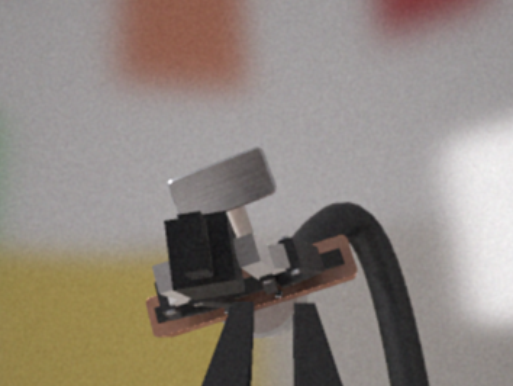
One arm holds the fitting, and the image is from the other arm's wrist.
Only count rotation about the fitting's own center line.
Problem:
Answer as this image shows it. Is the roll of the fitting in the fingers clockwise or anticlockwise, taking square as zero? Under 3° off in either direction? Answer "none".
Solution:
Clockwise
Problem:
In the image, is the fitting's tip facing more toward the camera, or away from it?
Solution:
Toward
